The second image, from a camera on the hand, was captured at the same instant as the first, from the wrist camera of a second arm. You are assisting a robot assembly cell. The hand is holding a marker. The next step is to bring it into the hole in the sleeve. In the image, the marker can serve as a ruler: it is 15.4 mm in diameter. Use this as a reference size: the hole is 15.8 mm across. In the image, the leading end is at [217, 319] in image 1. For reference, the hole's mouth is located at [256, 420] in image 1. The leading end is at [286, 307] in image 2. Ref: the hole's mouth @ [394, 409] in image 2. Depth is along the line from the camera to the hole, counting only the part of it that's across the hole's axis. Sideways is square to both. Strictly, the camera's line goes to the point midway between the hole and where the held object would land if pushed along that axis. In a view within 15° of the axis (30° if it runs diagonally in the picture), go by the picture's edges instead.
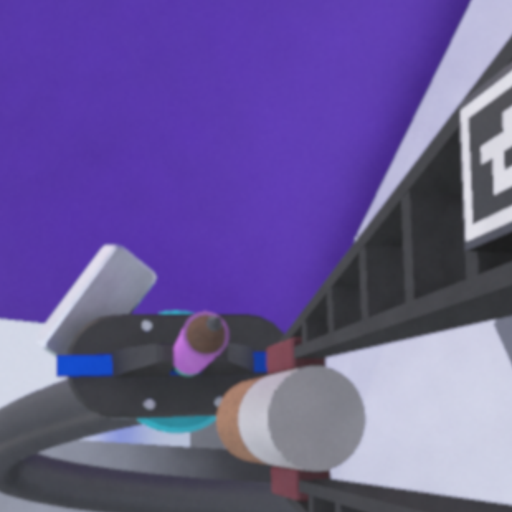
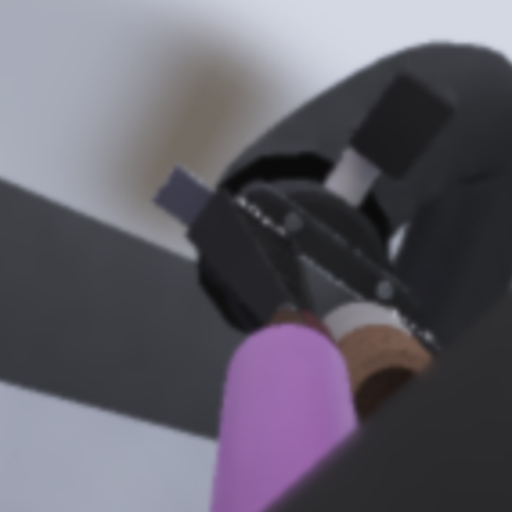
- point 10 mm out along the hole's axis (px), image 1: [246, 421]
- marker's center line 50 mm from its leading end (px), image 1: [201, 340]
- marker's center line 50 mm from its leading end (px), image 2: [288, 435]
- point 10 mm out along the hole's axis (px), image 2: [404, 425]
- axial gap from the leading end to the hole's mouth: 16.5 mm
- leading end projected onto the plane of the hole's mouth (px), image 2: [279, 288]
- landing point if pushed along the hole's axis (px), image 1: [232, 309]
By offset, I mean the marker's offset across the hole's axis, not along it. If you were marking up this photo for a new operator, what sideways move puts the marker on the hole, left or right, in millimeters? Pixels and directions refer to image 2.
Right, 8.3 mm
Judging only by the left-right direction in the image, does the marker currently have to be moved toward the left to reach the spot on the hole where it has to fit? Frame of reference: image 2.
No
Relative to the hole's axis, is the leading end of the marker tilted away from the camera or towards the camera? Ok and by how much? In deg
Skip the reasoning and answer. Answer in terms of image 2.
towards, 3 deg
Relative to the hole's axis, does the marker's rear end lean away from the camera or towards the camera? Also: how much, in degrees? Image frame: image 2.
away, 3 deg
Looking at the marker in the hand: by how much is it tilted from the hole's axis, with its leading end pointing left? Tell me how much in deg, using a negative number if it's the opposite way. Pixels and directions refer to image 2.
-6
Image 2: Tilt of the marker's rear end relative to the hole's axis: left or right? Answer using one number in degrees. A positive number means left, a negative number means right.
6
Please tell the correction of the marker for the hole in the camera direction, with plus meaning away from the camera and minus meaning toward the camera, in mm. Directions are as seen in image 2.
+28.9 mm
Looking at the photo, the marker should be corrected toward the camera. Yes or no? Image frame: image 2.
No
